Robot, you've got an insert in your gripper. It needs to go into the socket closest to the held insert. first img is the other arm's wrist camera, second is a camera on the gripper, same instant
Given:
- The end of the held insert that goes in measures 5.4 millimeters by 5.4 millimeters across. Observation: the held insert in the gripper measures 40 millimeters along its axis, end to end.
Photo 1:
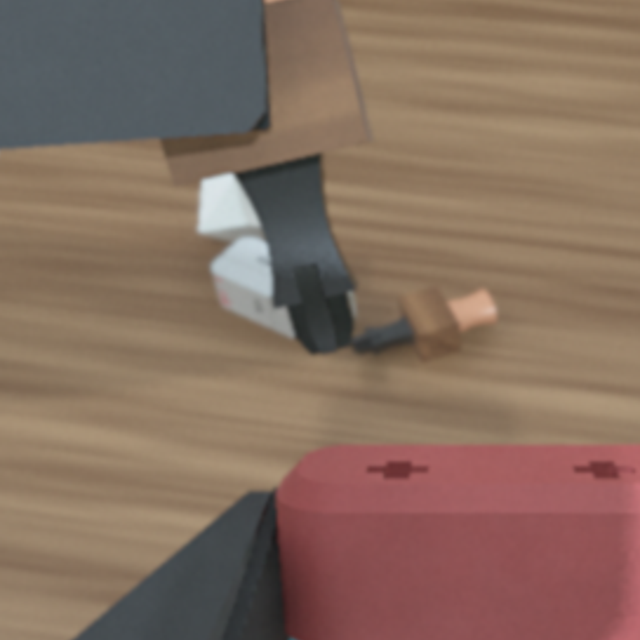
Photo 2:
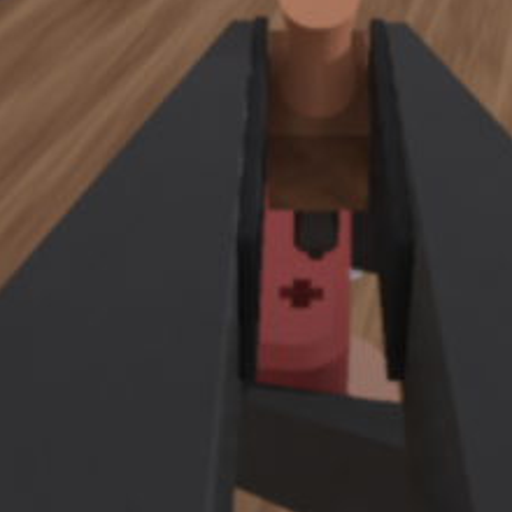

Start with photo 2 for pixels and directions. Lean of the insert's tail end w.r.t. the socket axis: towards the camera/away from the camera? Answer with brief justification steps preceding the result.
If it were straight, the insert would be seen about 52° from end-on
It's seen about 39° from end-on
Its tail end leans 52 - 39 = 13° towards the camera, so its tip points away from the camera
Final answer: towards
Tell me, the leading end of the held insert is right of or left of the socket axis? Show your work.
Tip at [315, 248], socket at [301, 293]
Gap along the axis ≈ 11.8 mm
Pushed straight in, it lands at [314, 323]
Its miss has a component of 13.3 px right
Scale that way ≈ 7.76 px/mm
Offset = 13.3 / 7.76 = 1.7 mm
Final answer: right
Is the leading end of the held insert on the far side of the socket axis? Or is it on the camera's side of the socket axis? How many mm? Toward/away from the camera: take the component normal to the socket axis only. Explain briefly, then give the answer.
Photo 2: tip at [315, 248], socket at [301, 293]
Photo 1: tip at [331, 349], socket at [397, 469]
Let g be the gap along the axis, d the offset away from photo 2's camera, and s the offset to the right in photo 2
s ≈ 1.7 mm
In photo 2 it looks 5.4 mm out along the axis: 0.76 g + 0.65 d = 5.4
In photo 1 it looks -5.7 mm across the axis (right is positive): 1.0 d - 0.04 s = -5.7
Solving: g = 11.9 mm, d = -5.6 mm
Final answer: camera's side, 5.6 mm
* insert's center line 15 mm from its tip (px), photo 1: [284, 180]
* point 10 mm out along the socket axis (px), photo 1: [395, 366]
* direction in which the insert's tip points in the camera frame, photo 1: [0.21, 0.91, 0.35]
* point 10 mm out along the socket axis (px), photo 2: [302, 232]
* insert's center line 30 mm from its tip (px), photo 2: [318, 65]
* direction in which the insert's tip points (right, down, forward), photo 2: [-0.02, 0.74, 0.67]
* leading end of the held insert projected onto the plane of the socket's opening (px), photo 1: [337, 475]
